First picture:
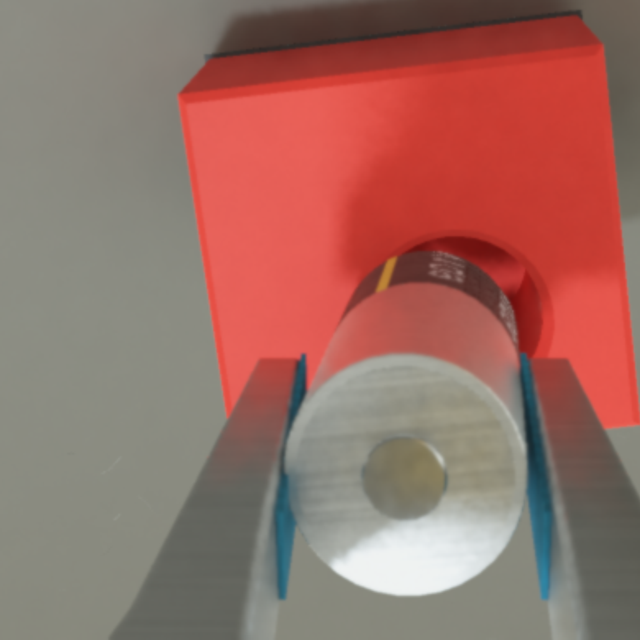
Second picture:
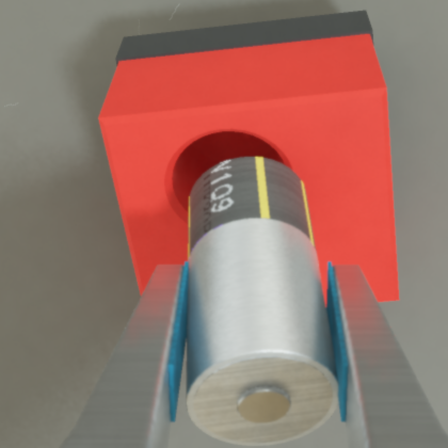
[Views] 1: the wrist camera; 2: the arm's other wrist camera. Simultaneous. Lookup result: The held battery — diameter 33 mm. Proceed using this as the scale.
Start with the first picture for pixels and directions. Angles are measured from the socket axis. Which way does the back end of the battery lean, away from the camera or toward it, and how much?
Toward the camera, 7 degrees.

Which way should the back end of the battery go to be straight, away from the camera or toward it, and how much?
Away from the camera, 7 degrees.

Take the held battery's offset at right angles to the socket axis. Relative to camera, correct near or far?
Far

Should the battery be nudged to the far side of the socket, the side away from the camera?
Yes

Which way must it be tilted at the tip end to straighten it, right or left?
left

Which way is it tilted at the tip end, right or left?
right

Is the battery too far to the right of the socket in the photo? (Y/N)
N

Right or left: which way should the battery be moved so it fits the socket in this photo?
right
